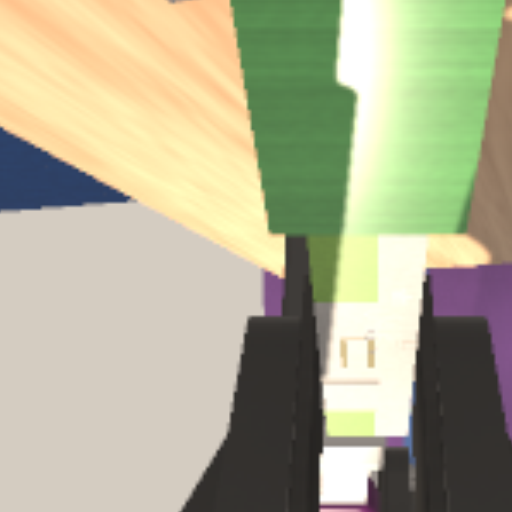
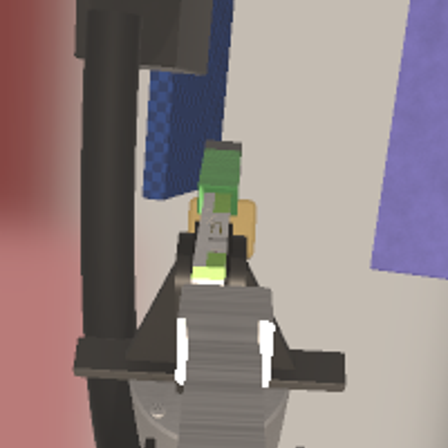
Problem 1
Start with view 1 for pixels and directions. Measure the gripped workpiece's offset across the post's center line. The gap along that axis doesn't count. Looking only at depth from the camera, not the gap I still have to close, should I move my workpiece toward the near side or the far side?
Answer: Toward the near side.
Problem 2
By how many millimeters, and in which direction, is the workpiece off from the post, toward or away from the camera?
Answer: 17.8 mm away from the camera
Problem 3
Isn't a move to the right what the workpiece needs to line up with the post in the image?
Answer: Yes
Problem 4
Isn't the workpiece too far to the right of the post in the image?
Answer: No
